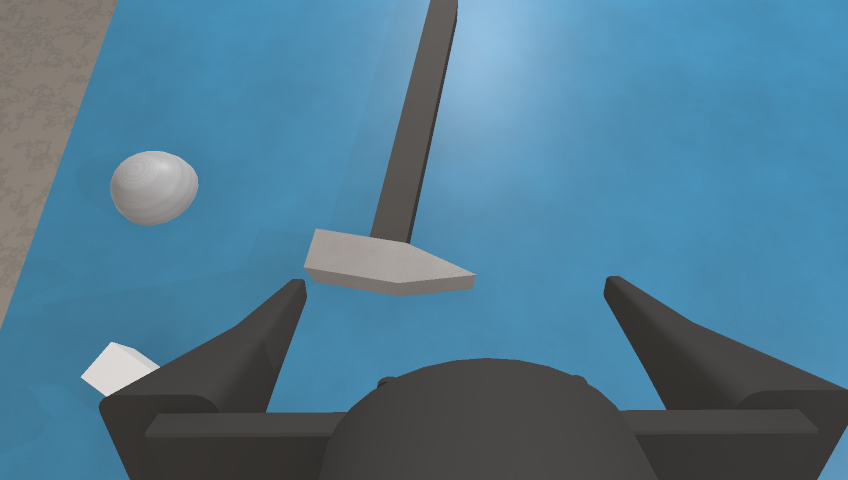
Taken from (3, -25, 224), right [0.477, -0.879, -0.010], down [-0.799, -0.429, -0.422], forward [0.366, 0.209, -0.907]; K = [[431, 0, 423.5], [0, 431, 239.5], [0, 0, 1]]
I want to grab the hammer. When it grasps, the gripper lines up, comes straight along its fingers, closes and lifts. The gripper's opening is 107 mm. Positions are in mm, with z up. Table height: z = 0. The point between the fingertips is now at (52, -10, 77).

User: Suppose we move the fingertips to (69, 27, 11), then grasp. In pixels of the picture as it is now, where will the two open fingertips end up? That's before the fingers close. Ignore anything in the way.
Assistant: (300, 270) and (502, 268)

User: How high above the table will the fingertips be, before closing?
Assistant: 11 mm

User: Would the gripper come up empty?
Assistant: No

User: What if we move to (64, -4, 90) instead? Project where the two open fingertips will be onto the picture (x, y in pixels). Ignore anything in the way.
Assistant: (303, 238) and (613, 236)

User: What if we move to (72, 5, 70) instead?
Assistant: (308, 235) and (577, 232)

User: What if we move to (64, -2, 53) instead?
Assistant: (321, 274) and (574, 272)

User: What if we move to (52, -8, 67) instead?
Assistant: (309, 295) and (590, 292)

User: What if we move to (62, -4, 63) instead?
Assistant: (319, 270) and (587, 268)

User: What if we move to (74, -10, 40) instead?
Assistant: (355, 273) and (590, 271)
